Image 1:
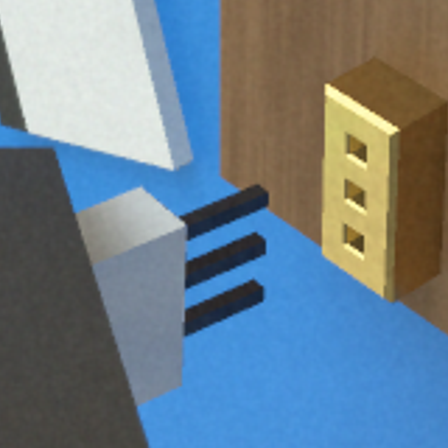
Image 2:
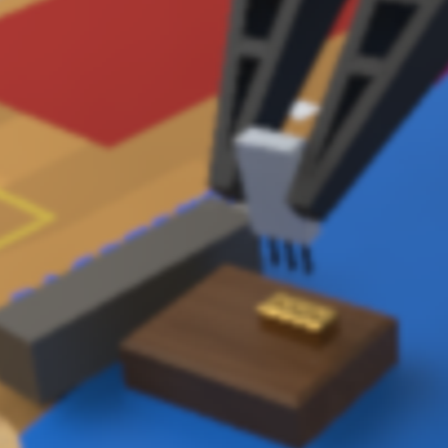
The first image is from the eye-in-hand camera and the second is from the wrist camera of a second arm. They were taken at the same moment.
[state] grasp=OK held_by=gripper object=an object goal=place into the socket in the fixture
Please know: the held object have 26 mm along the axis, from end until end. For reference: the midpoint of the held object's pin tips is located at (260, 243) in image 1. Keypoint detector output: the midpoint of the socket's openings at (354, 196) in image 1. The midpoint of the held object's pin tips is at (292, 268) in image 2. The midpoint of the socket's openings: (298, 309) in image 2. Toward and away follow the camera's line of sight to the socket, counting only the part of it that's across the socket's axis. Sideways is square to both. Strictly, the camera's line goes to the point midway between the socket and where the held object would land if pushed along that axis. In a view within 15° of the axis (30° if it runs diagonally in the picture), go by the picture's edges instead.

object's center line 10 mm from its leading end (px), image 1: (129, 300)
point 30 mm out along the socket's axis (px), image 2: (288, 159)
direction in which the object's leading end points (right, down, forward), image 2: [0.18, 0.81, 0.56]
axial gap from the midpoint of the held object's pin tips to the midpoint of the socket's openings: 8.2 mm
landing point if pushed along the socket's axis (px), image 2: (295, 308)
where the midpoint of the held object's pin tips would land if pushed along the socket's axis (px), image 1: (355, 188)
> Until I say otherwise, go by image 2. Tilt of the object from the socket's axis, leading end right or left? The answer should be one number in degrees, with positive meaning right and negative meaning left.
5
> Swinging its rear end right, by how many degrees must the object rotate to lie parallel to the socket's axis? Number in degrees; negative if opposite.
5
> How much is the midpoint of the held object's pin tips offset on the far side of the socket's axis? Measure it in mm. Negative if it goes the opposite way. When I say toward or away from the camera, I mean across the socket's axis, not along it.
0.4
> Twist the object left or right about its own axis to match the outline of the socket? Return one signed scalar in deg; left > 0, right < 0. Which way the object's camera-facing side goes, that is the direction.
1
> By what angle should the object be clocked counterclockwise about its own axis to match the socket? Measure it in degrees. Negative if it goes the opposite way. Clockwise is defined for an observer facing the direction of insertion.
-1
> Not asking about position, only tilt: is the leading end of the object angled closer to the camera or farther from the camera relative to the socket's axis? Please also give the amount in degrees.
farther, 3 deg
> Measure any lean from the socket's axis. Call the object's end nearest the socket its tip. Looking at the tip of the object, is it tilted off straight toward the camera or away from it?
Away
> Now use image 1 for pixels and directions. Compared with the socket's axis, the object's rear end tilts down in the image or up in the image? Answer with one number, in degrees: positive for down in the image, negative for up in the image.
-5
